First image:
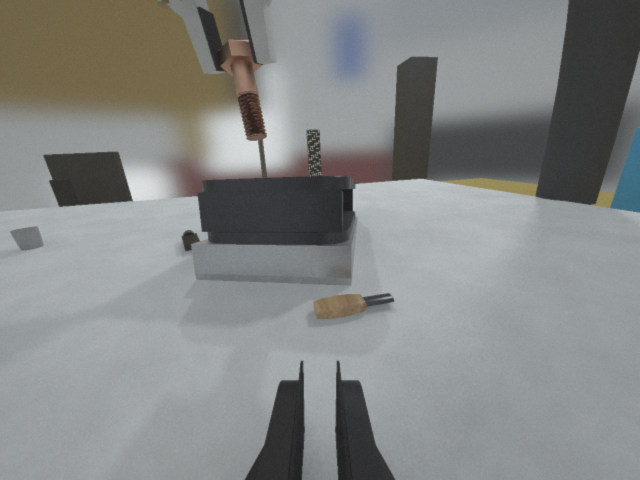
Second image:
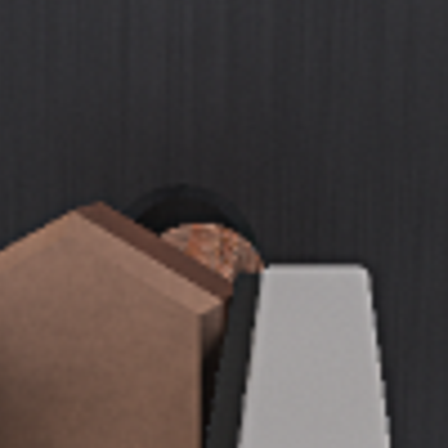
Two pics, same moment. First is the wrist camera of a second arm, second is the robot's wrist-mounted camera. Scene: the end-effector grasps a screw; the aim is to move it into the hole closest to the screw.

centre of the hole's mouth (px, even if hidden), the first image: (254, 180)
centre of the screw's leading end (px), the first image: (256, 138)
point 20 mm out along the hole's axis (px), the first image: (252, 153)
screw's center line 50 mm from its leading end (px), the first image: (241, 65)
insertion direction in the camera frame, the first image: [0.02, 0.98, 0.19]
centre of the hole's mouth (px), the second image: (183, 260)
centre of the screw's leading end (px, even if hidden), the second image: (205, 285)
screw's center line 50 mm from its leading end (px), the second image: (100, 363)
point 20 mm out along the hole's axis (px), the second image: (176, 280)
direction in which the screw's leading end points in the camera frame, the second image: [0.07, -0.17, 0.98]
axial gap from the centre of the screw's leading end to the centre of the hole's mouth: 31 mm
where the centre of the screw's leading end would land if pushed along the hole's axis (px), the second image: (211, 255)
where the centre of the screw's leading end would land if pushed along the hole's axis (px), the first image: (259, 180)
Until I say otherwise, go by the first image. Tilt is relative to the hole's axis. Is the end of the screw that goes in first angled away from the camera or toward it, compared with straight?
toward
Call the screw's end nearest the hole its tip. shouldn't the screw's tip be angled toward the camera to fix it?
no
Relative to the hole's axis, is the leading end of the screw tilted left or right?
right
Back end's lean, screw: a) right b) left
b
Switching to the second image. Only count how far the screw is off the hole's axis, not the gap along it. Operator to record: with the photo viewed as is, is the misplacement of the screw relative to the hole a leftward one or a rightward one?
Rightward
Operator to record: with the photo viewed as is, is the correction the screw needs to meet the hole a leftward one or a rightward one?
Leftward
